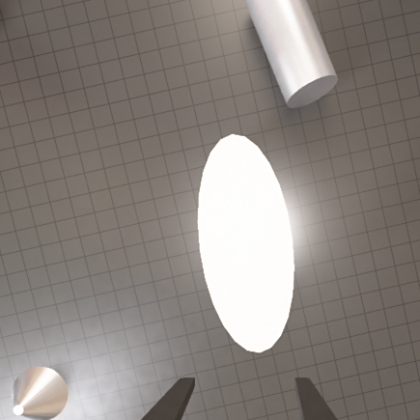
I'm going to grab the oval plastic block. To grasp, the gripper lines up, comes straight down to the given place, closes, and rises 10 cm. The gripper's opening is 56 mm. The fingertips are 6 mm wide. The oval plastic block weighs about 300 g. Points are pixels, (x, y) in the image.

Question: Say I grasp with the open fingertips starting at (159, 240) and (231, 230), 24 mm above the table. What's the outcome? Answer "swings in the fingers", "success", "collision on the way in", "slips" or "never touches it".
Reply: collision on the way in
